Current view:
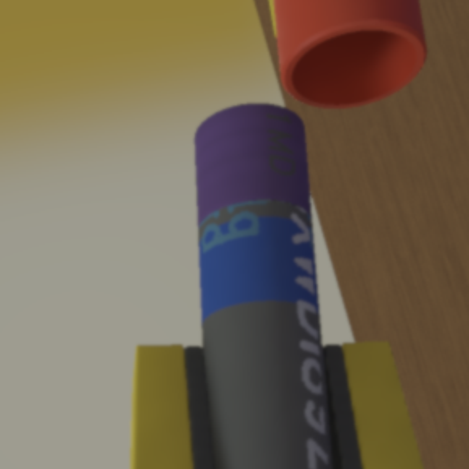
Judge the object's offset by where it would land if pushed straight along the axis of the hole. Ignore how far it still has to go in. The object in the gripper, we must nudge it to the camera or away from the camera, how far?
To the camera, 6.2 mm.
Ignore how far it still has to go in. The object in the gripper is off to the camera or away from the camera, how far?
Away from the camera, 6.2 mm.
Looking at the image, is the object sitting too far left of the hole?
Yes
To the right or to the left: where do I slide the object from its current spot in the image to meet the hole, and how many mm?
To the right, 13.5 mm
